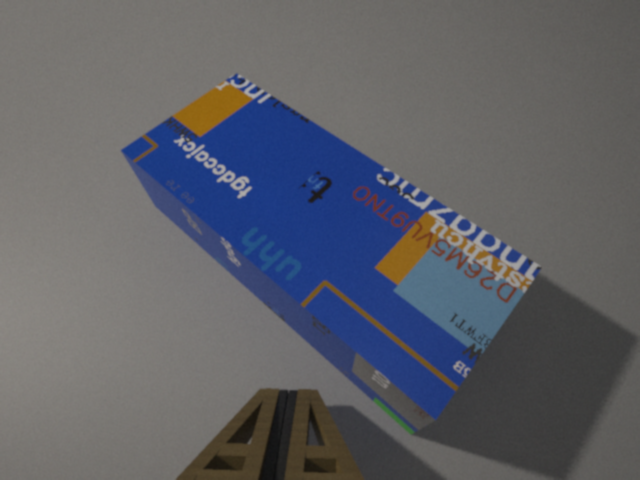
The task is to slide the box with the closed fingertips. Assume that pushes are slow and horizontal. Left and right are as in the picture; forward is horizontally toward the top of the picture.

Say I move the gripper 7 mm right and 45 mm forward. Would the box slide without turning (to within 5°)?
No
